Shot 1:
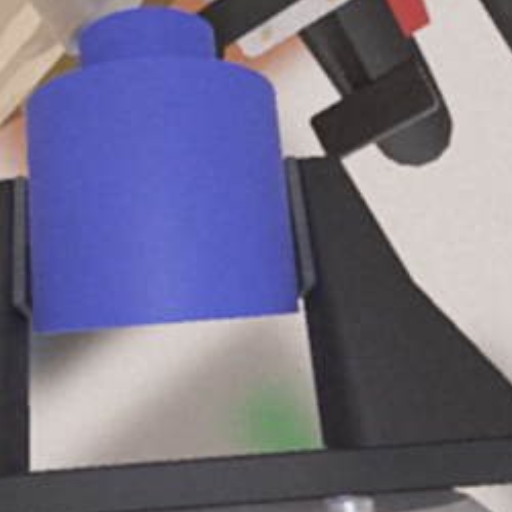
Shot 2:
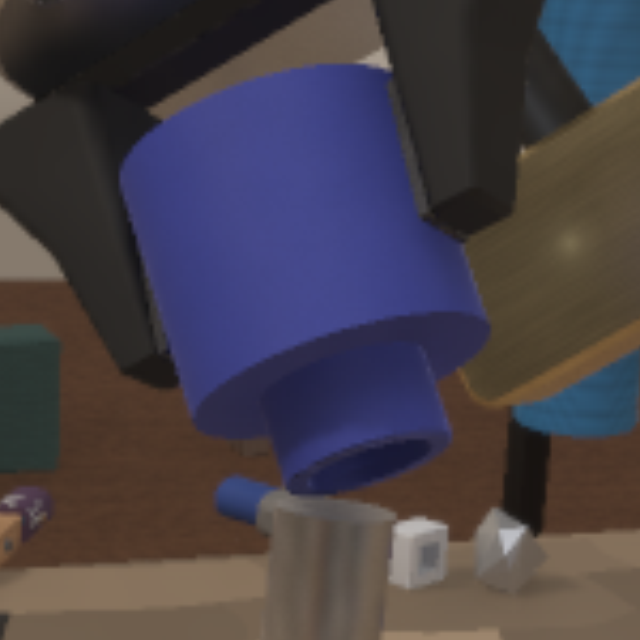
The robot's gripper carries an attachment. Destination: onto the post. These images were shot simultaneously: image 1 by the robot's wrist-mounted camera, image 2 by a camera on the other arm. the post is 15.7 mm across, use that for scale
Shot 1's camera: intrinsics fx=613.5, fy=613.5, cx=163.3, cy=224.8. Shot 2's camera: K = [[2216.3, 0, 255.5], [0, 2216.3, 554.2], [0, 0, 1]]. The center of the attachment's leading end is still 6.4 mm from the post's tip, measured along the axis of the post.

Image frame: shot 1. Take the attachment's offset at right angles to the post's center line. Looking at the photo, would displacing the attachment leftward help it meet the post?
Yes

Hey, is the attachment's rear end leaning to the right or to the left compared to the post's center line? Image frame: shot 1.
Left

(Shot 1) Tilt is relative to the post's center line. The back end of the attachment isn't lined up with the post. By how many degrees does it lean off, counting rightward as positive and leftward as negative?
-30°

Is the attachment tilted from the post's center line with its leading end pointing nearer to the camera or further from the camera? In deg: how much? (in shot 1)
Further, 16 degrees

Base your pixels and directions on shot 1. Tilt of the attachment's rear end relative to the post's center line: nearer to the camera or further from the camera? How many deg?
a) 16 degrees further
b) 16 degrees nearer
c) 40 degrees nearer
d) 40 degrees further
b
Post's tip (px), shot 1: (104, 24)
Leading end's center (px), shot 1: (146, 40)
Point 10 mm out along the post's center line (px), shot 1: (139, 72)
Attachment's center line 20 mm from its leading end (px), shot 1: (154, 157)
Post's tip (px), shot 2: (335, 509)
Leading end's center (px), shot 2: (369, 465)
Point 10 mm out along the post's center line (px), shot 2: (344, 432)
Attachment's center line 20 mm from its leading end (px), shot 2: (323, 322)
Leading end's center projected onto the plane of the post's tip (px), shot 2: (364, 514)
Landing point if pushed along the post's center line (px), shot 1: (123, 9)
